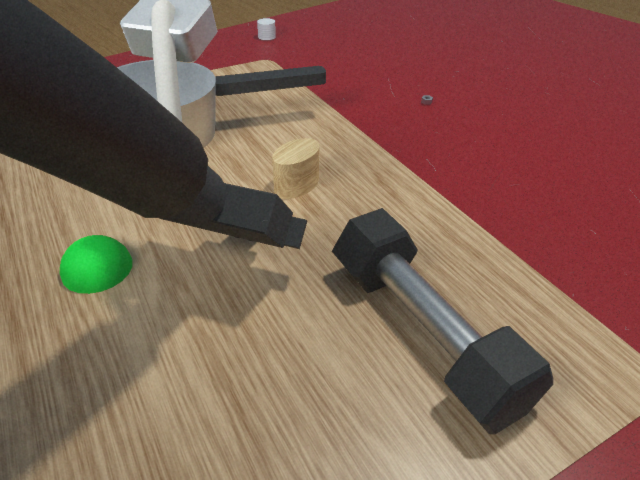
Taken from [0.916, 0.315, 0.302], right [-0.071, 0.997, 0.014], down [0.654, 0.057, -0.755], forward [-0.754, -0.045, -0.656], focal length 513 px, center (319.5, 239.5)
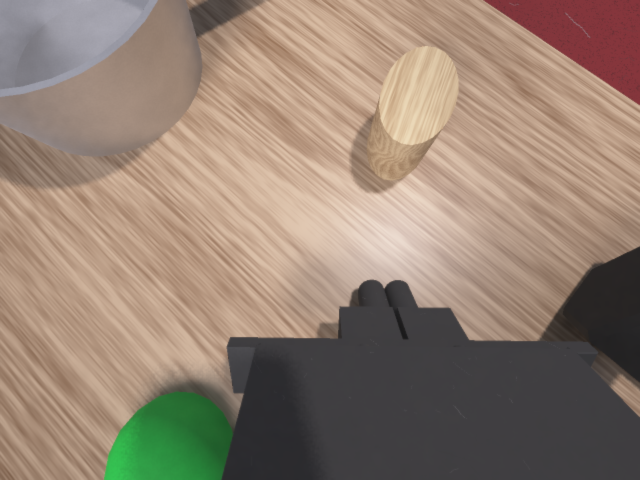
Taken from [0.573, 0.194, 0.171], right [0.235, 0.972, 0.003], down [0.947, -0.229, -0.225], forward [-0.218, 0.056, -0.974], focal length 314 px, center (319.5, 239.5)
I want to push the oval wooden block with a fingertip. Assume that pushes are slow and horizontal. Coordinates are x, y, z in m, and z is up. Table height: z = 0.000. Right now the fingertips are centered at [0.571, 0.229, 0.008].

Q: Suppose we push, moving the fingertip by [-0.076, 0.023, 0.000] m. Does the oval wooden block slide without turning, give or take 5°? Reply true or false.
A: false
